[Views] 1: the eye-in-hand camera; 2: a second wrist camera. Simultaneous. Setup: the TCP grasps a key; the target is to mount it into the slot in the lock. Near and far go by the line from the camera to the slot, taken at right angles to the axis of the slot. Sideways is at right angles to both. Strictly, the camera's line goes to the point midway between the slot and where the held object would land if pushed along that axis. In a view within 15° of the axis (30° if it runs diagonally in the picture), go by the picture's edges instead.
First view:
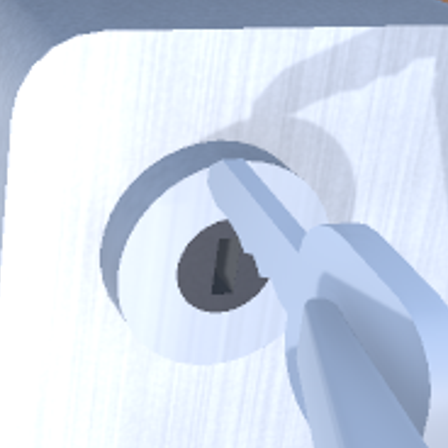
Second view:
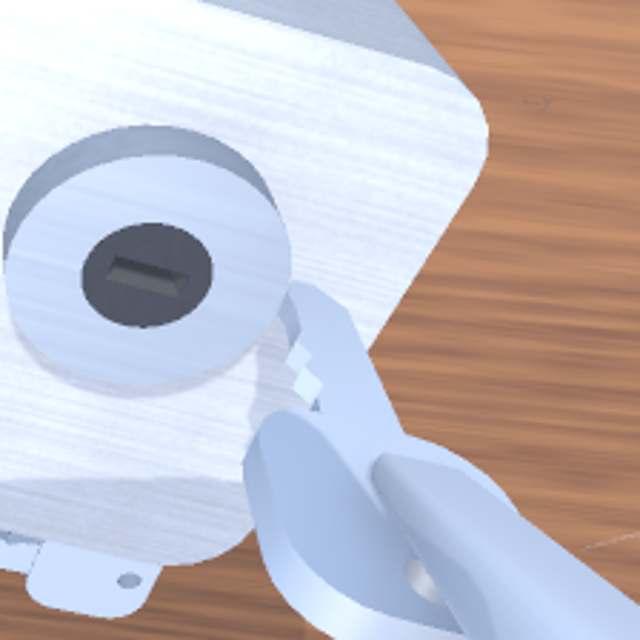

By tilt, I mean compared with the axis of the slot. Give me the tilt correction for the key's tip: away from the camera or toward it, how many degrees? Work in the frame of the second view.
Toward the camera, 5°

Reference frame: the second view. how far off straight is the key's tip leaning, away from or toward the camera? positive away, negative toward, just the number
+5°

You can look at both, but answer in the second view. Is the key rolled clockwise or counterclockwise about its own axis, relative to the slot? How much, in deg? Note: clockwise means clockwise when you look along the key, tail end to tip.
2° counterclockwise
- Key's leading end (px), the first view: (218, 174)
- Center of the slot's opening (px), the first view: (226, 266)
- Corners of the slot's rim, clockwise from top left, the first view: (218, 238), (241, 237), (233, 293), (210, 294)
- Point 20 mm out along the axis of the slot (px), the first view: (315, 366)
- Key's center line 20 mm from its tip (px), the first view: (298, 276)
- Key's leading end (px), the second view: (298, 292)
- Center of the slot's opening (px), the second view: (146, 276)
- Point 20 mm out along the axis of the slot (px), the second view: (178, 415)
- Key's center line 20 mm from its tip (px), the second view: (350, 423)
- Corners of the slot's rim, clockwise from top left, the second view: (115, 255), (189, 274), (177, 297), (104, 278)
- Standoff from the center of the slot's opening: 2.3 mm
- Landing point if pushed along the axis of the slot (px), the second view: (292, 278)
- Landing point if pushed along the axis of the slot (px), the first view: (209, 165)

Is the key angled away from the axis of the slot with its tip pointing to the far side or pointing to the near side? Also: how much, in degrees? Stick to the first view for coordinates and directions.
0°
